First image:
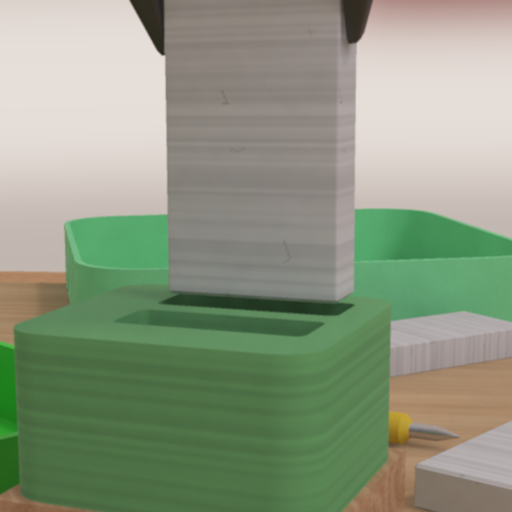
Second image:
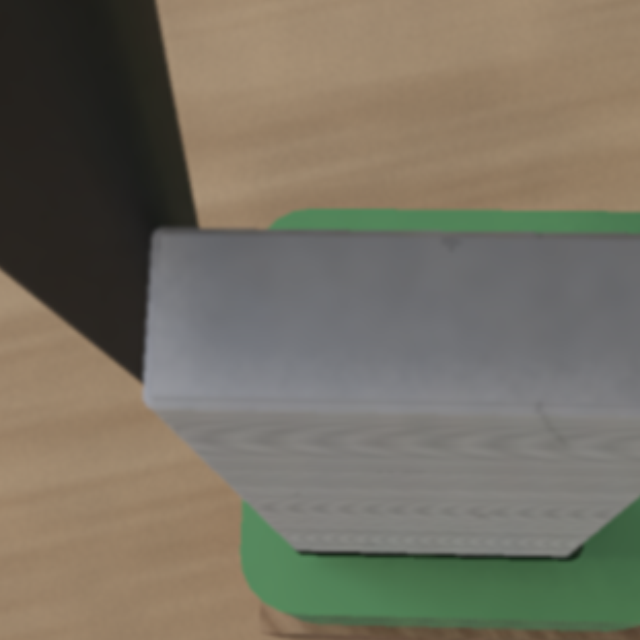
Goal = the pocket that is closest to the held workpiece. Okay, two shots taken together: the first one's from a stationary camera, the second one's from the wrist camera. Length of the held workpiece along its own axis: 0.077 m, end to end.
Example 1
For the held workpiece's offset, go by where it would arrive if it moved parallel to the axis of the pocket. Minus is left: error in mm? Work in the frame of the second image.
-1 mm
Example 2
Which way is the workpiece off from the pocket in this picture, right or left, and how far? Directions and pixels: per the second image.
Left, 1 mm
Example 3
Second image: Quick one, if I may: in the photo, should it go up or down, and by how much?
Up, 1 mm
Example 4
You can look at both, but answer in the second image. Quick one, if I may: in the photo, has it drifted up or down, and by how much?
Down, 1 mm
